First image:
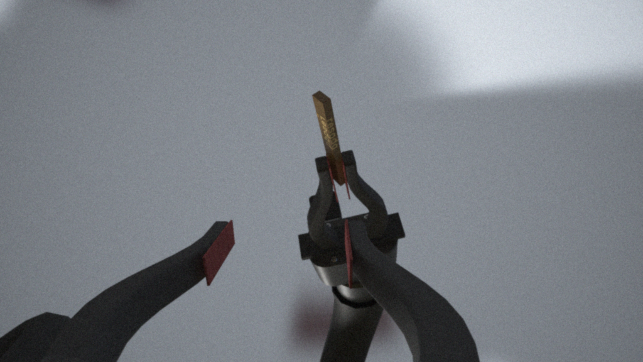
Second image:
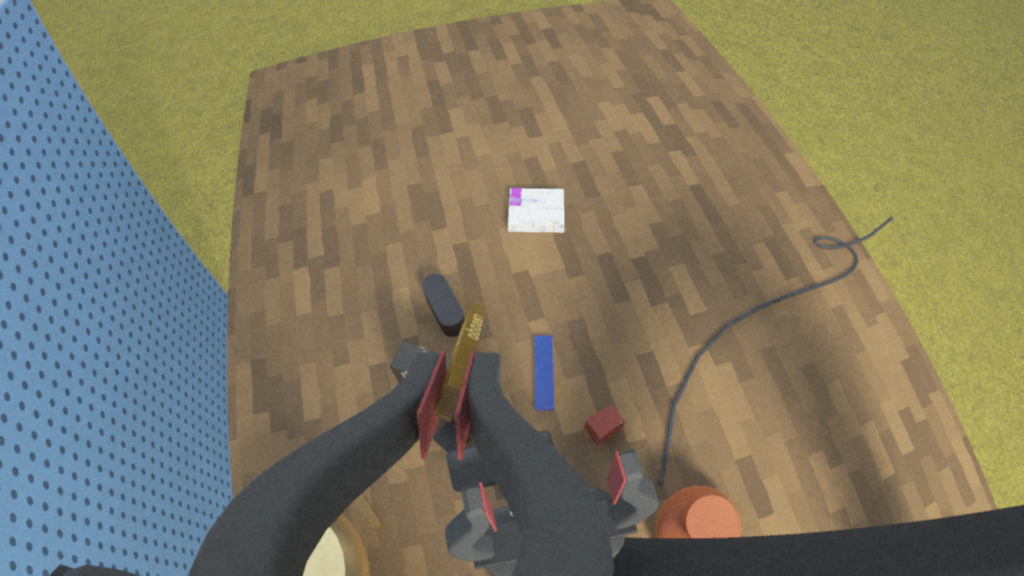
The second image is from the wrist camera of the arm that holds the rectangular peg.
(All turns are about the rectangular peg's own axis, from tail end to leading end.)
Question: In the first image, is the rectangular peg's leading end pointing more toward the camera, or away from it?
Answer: toward

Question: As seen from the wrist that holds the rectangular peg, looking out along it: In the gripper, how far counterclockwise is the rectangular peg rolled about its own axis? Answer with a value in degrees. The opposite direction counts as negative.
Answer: -28

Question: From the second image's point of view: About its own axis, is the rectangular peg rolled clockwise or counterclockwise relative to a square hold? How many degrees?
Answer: 28 degrees clockwise

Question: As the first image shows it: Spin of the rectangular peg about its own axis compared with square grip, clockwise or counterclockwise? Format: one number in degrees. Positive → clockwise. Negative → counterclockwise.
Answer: -28

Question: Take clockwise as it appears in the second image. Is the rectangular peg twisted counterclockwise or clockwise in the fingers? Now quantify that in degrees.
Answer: 28 degrees clockwise
